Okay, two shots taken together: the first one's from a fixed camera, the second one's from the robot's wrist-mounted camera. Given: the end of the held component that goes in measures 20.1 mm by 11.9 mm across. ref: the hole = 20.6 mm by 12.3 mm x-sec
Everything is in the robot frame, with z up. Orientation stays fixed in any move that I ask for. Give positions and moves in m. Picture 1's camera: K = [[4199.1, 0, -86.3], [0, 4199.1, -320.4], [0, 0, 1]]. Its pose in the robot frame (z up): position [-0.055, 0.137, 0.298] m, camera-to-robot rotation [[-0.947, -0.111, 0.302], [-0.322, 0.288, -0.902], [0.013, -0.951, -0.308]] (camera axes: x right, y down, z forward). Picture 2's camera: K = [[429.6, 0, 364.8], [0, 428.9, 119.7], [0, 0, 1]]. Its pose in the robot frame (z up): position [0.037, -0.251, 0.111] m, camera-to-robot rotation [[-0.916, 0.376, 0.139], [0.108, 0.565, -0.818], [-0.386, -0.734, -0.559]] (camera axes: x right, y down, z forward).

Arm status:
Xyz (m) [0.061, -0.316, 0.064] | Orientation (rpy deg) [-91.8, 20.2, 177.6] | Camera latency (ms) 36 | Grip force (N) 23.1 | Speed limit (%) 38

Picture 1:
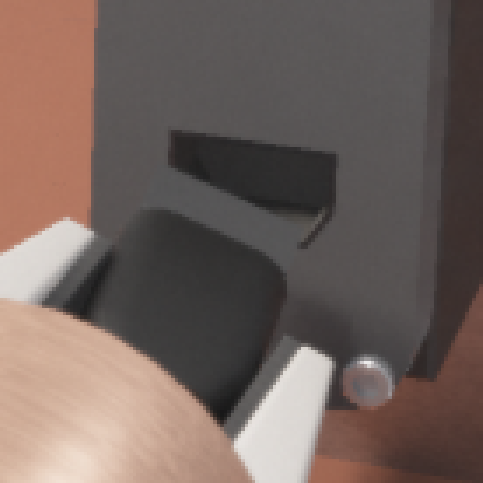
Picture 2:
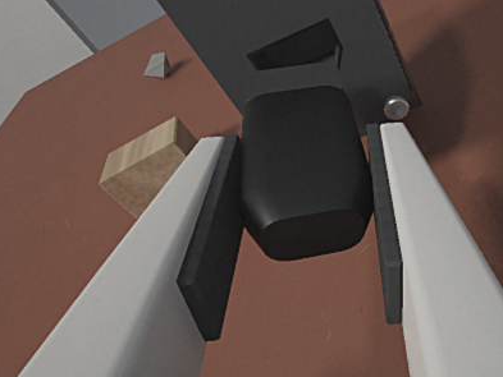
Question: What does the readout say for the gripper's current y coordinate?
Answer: -0.316 m
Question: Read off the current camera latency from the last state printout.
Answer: 36 ms
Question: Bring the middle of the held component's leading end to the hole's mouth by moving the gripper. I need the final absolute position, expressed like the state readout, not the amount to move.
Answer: [0.059, -0.326, 0.065]
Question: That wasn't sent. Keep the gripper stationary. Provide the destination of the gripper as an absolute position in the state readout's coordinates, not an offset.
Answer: [0.061, -0.316, 0.064]
